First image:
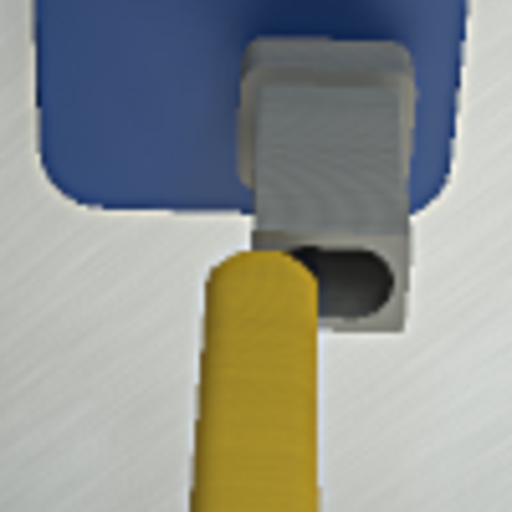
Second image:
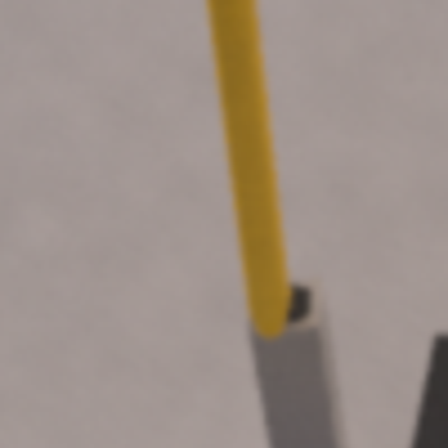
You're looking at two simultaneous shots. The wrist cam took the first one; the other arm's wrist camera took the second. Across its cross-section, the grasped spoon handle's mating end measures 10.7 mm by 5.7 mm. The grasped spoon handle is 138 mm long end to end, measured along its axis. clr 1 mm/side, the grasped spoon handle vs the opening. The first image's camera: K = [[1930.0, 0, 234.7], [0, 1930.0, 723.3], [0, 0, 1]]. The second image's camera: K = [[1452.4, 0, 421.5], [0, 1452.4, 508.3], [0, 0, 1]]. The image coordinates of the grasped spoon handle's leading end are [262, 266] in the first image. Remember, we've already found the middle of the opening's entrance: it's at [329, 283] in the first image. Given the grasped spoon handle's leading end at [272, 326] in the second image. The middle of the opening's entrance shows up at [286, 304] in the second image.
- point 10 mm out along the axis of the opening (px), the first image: [330, 333]
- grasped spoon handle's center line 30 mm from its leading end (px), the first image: [256, 442]
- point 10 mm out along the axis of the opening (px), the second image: [276, 243]
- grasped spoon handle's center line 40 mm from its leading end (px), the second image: [238, 52]
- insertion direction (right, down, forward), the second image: [0.09, 0.80, 0.59]
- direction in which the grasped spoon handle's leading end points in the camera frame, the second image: [0.05, 0.81, 0.59]
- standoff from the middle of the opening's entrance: 0.2 mm
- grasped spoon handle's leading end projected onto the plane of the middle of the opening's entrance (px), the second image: [272, 327]
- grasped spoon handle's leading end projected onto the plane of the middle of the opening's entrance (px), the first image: [262, 265]

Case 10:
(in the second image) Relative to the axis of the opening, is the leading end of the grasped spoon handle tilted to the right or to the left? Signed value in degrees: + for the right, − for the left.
-2

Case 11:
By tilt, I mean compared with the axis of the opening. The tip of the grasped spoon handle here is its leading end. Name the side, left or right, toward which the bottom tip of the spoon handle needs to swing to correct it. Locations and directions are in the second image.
right

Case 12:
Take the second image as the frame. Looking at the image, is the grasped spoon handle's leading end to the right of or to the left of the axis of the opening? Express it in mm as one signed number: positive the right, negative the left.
-2.6

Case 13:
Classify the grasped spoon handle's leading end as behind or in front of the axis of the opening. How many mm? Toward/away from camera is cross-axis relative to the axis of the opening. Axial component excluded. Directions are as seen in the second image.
in front, 6.4 mm

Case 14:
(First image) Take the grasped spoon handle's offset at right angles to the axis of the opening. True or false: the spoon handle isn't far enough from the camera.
True
